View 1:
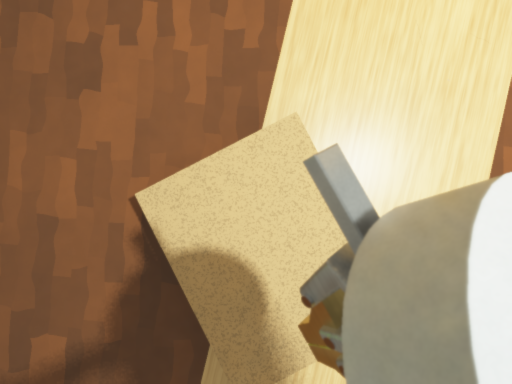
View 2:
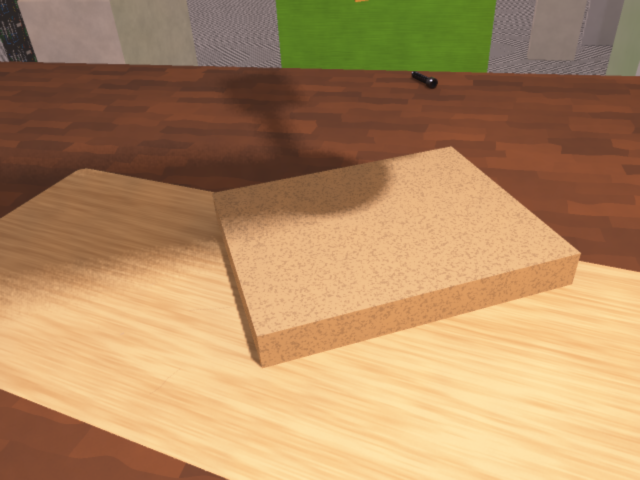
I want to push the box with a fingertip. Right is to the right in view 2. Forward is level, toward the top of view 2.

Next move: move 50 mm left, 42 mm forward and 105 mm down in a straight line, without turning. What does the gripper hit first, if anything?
Nothing
